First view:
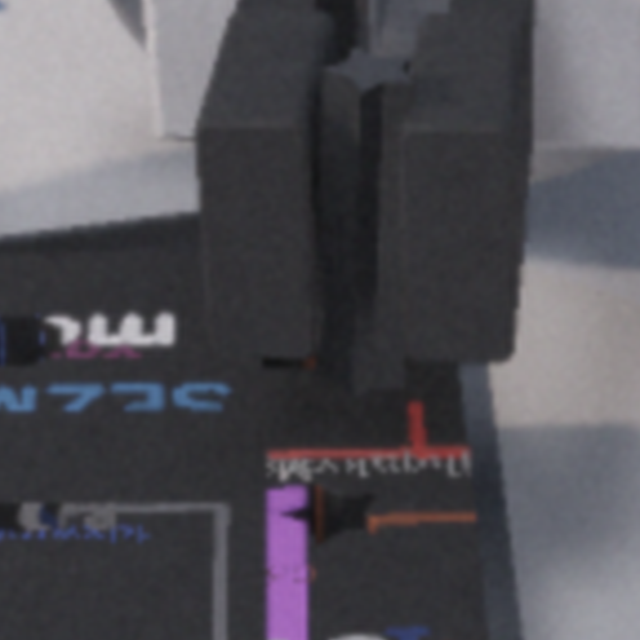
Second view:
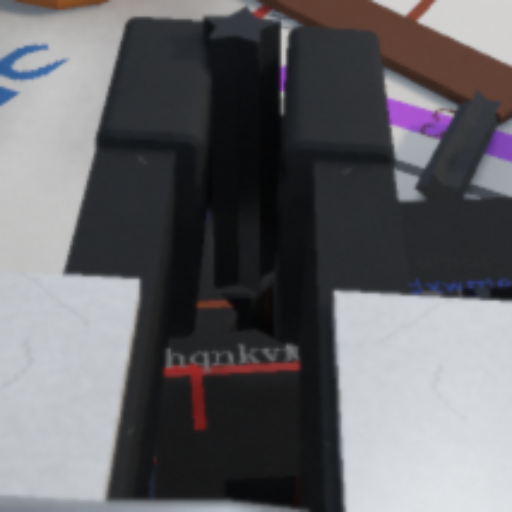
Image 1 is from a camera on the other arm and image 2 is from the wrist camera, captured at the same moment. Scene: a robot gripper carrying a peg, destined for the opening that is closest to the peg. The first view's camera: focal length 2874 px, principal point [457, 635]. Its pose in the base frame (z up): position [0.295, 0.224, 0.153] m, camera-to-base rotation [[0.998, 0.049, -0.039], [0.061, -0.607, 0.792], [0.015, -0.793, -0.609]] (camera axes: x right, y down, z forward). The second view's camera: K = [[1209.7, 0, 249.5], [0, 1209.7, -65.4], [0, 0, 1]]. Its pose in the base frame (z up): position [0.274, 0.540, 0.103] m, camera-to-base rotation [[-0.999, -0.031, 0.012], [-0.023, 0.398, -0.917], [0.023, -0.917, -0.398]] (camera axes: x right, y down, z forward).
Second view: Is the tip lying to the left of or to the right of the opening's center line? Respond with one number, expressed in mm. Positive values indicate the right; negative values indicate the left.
-2.2
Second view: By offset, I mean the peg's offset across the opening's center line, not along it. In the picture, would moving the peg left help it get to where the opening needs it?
No
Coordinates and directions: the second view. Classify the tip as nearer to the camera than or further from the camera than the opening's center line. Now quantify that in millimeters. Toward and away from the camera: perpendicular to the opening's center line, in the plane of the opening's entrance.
6.1 mm nearer
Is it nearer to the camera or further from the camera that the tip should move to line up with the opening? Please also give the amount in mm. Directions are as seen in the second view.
6.1 mm further
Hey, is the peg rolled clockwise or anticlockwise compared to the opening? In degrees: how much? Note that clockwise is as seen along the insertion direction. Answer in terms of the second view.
3 degrees anticlockwise
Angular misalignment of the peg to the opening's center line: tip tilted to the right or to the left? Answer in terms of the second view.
Right
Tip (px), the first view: [363, 374]
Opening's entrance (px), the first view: [333, 510]
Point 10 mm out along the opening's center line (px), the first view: [332, 415]
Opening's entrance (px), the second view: [261, 310]
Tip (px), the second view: [242, 271]
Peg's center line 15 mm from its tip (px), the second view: [241, 151]
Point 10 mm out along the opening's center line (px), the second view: [263, 239]
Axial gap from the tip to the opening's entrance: 10.4 mm
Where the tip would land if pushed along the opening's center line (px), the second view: [240, 347]
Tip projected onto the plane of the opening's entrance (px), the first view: [364, 472]
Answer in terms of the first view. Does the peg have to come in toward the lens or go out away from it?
in
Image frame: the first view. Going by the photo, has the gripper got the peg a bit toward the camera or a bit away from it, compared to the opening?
A bit away from the camera, 5.8 mm.
